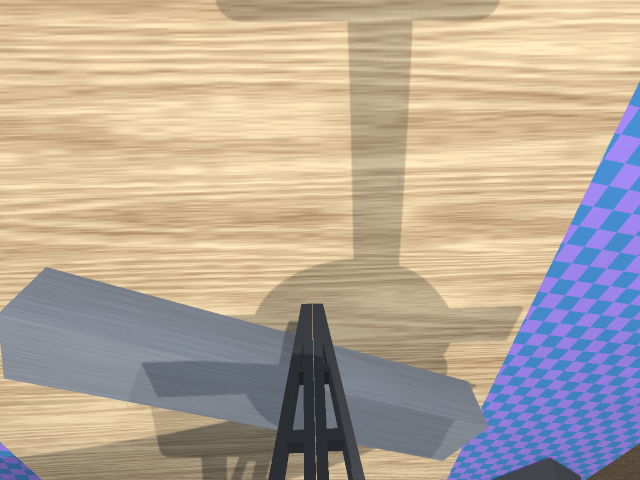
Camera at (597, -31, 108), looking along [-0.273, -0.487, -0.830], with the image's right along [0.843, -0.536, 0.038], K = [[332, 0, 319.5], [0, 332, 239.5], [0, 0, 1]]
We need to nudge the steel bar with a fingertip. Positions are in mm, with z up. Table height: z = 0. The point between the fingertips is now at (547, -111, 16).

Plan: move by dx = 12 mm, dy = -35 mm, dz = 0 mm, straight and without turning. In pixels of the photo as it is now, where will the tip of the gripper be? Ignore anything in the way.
(378, 346)

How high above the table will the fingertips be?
16 mm

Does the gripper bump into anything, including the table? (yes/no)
no
